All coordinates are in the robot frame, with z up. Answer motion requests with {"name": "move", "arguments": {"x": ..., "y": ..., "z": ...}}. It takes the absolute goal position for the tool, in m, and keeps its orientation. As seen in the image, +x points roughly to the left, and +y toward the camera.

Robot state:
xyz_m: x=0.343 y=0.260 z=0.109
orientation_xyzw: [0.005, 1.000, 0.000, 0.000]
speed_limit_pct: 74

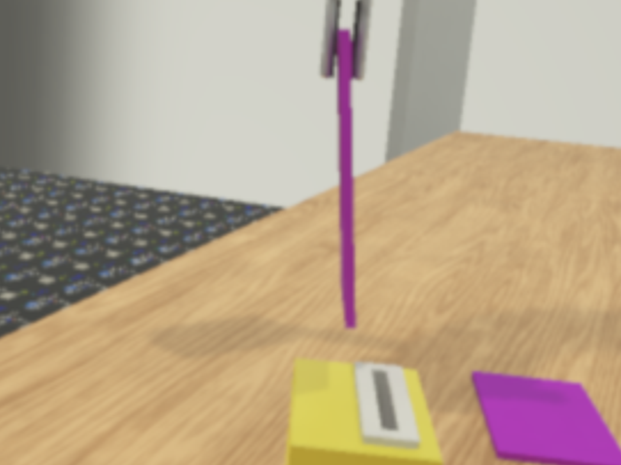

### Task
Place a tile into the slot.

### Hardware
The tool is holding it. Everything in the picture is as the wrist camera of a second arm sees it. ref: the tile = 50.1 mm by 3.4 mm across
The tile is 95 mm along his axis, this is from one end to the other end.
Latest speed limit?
74%
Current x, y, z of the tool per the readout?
x=0.343 y=0.260 z=0.109
